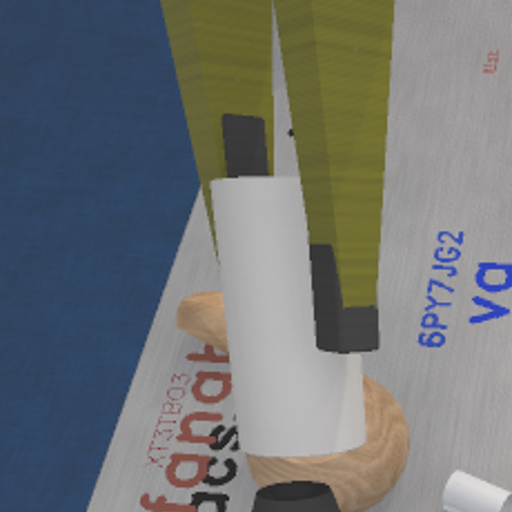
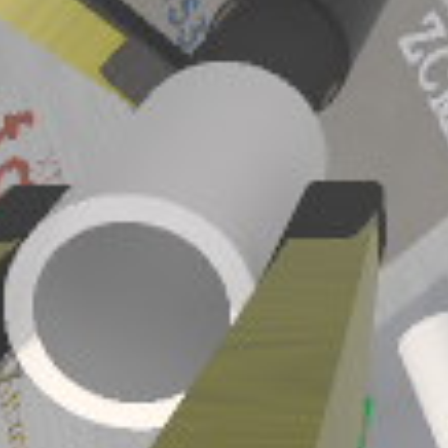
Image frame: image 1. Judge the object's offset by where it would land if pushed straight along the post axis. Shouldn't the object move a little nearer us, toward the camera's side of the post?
Yes

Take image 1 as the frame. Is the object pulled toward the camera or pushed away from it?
pushed

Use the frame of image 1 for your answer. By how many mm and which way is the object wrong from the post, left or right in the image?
2.5 mm right

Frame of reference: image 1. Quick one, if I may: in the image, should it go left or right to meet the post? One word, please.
left

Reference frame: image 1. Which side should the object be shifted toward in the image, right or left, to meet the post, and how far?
Left, 2.5 mm
